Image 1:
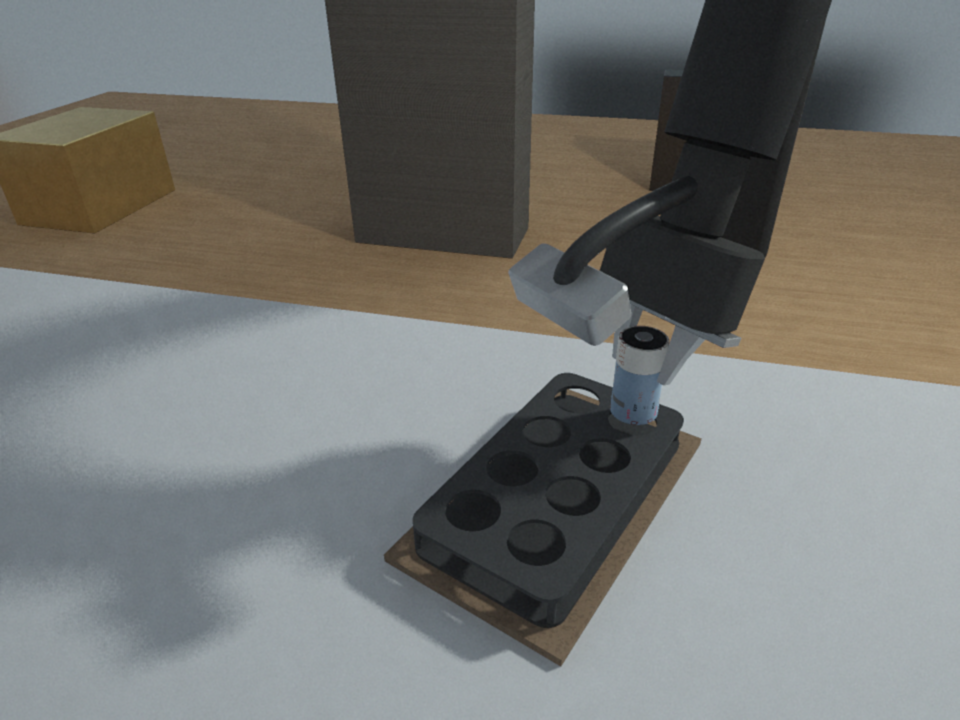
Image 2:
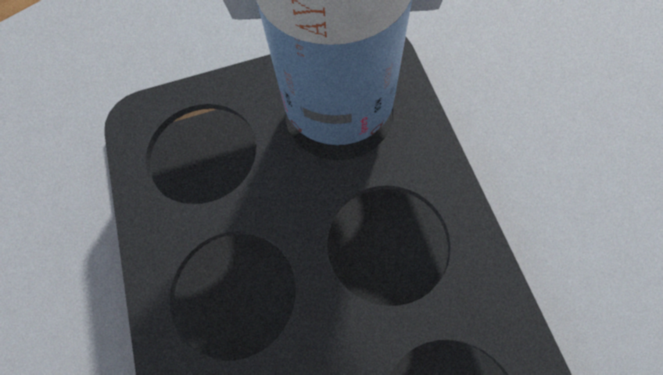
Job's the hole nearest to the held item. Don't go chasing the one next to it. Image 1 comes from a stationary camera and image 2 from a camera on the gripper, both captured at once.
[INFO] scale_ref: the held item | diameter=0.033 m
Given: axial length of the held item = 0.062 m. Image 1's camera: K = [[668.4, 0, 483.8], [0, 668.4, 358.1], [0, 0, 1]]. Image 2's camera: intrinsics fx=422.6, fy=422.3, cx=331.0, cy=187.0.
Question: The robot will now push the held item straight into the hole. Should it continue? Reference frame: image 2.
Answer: Yes. It's lined up and straight, so push it straight in.
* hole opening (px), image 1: [632, 420]
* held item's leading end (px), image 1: [633, 410]
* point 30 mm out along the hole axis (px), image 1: [637, 386]
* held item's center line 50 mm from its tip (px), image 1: [642, 351]
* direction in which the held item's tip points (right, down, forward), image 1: [0.01, 0.83, 0.55]
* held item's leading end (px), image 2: [338, 96]
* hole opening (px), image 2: [338, 111]
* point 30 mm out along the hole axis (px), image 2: [336, 48]
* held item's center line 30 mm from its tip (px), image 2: [335, 23]
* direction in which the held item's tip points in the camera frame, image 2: [0.04, 0.36, 0.93]
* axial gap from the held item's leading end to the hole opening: 9 mm
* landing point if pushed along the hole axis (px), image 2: [339, 111]
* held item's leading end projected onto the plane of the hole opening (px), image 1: [632, 420]

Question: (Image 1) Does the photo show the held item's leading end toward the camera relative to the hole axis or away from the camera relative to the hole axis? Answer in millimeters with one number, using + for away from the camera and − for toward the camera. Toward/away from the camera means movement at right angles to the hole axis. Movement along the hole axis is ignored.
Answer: 0

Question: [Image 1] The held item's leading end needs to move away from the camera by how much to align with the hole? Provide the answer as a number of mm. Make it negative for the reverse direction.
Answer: 0
